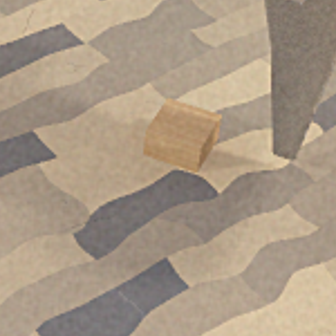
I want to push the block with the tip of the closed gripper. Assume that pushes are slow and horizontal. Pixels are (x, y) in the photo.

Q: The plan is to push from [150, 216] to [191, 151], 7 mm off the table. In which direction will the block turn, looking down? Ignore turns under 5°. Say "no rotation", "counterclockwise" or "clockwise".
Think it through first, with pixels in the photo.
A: In the photo, it goes mostly up.
The center of mass is at [182, 134].
The push's line passes right of the center of mass.
Pushing up, right of the center of mass, turns it counterclockwise.
Answer: counterclockwise
